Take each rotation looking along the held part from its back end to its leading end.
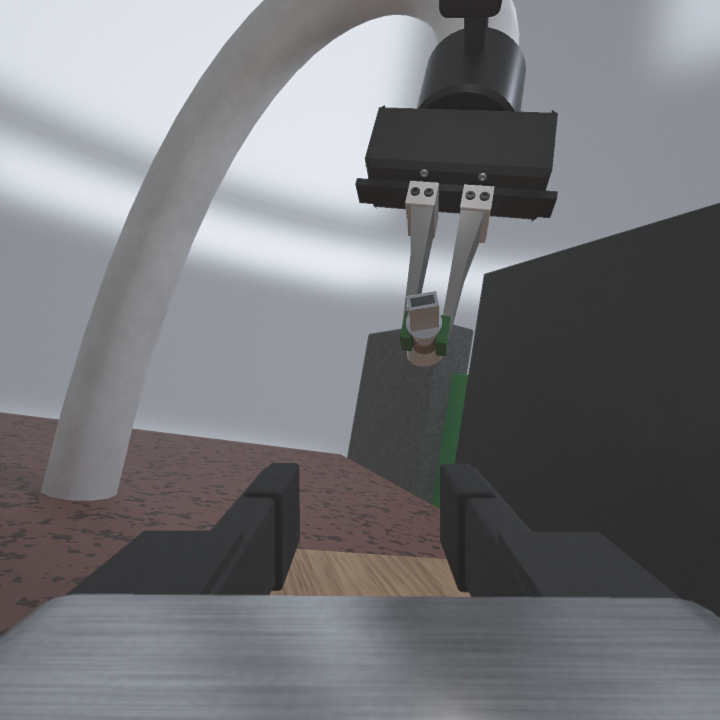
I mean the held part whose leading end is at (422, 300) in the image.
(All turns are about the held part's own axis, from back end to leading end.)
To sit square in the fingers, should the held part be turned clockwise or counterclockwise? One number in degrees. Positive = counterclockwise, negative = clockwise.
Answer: 19
